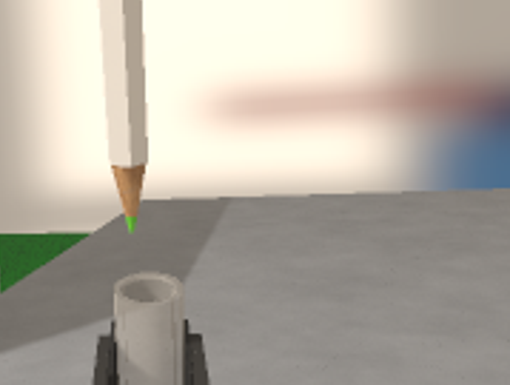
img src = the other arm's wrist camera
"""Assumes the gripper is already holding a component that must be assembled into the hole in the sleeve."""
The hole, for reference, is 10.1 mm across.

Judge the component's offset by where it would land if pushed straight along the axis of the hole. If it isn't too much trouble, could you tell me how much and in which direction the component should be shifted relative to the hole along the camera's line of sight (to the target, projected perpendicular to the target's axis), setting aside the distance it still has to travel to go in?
3 mm away from the camera
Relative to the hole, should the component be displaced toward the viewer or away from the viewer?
Away from the viewer
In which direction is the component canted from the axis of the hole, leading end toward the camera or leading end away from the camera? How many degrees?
Away, 2.2°
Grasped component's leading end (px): [132, 232]
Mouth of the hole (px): [148, 288]
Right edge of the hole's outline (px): [173, 287]
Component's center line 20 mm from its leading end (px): [126, 128]
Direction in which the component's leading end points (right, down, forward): [0.04, 0.92, 0.39]
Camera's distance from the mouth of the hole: 13.7 cm
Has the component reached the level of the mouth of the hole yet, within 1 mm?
No
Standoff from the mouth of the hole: 13 mm
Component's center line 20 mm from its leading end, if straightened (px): [128, 127]
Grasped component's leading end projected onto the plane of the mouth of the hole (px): [134, 295]
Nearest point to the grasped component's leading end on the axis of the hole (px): [146, 226]
